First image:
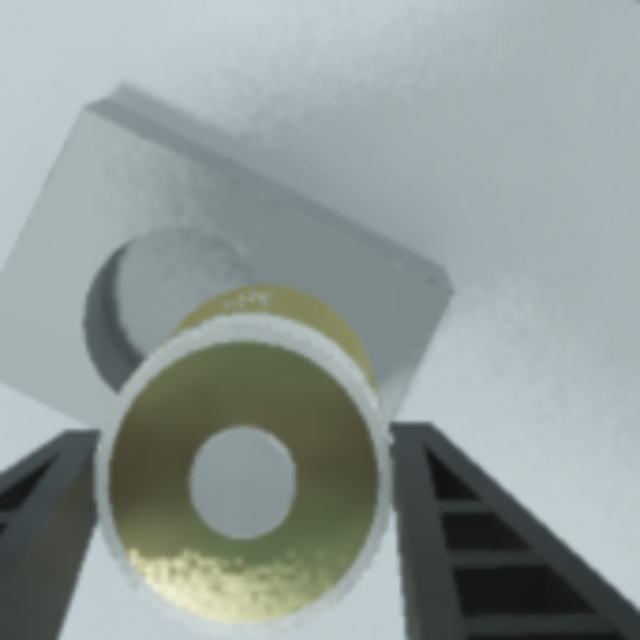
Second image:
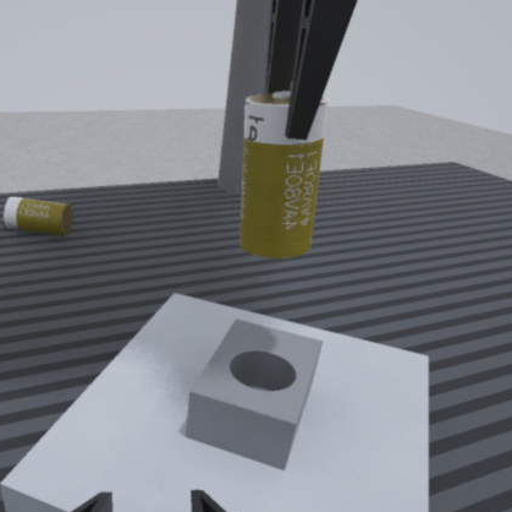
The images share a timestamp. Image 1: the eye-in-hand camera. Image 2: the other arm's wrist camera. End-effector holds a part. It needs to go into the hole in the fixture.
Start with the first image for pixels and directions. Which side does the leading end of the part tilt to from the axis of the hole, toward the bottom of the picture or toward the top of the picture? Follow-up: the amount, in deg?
Down, 5°
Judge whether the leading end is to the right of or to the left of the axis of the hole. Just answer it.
Right
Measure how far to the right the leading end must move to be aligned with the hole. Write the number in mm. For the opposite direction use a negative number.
-14.5
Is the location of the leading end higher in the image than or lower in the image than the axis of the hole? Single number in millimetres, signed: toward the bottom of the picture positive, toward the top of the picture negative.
0.3
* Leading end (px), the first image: (263, 400)
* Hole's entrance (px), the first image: (175, 322)
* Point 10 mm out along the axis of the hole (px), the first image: (169, 335)
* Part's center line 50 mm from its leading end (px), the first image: (243, 480)
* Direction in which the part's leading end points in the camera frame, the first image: [0.01, 0.14, 0.99]
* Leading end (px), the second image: (274, 244)
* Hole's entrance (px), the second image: (262, 370)
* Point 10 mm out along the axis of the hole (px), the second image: (266, 349)
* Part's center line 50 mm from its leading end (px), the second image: (286, 97)
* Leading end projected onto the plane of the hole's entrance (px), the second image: (256, 349)
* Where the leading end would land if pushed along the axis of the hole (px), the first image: (277, 324)
